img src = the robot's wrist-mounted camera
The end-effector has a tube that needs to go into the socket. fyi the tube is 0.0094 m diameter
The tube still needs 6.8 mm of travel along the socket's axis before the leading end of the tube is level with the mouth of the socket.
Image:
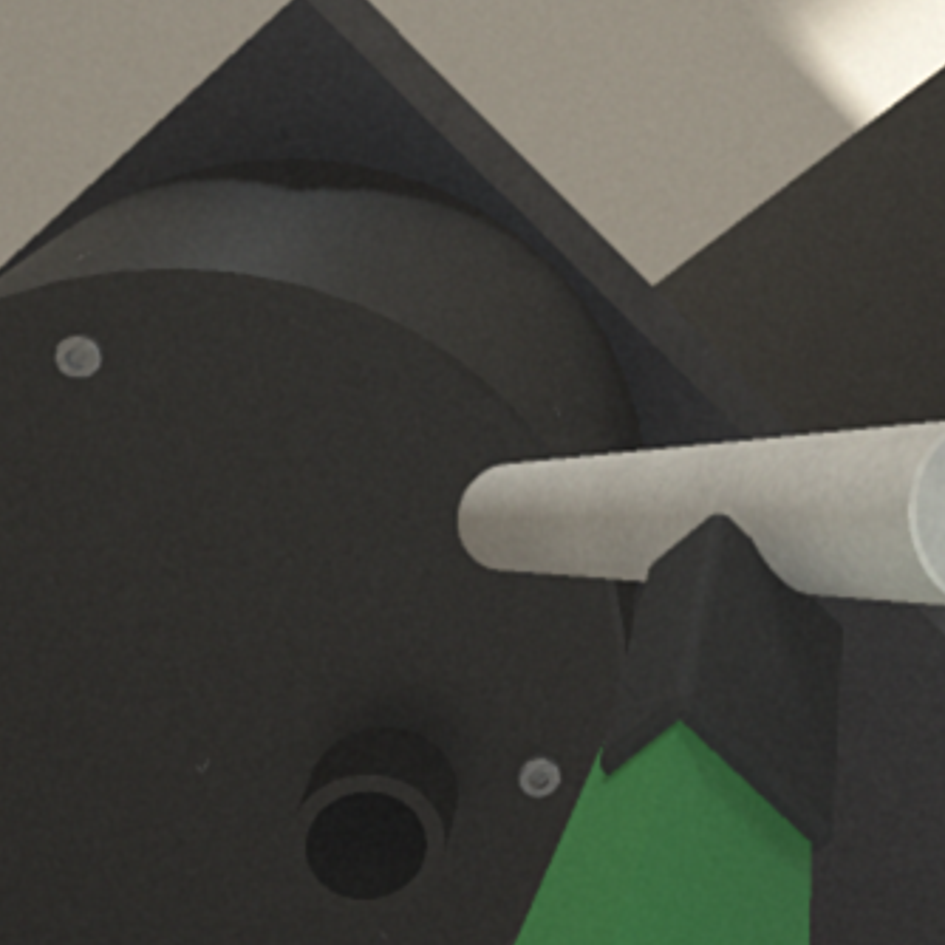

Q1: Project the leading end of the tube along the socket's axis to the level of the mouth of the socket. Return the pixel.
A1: [517, 485]

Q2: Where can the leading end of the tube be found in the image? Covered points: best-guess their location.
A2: [508, 516]

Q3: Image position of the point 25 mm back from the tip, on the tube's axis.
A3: [600, 515]

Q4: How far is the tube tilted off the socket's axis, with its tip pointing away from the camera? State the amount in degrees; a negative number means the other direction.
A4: 30

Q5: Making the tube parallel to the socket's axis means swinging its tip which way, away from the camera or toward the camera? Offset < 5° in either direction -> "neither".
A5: Toward

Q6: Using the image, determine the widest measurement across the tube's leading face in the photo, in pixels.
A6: 107

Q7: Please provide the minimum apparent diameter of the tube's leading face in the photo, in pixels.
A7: 97

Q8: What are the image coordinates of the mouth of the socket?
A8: [366, 846]

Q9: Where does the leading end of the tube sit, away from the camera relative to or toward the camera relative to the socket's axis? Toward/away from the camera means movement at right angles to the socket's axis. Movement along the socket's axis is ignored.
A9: Toward

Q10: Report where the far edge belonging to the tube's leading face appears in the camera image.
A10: [500, 569]

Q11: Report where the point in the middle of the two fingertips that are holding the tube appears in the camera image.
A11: [899, 476]

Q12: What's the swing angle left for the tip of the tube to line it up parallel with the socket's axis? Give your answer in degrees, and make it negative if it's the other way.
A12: -16

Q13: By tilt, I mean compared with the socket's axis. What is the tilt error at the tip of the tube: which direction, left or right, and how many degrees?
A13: Left, 16°
